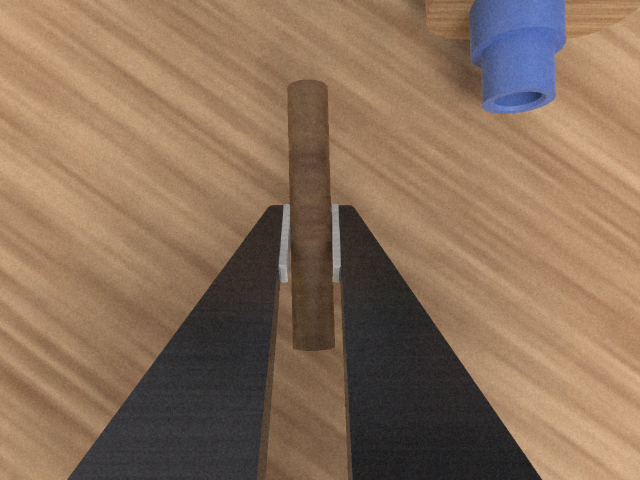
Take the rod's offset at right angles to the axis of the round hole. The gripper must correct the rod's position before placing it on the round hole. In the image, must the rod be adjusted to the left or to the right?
To the right
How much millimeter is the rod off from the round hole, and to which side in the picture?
39 mm to the left
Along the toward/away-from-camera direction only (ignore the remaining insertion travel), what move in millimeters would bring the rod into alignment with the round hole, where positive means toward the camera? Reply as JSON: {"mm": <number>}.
{"mm": -16}
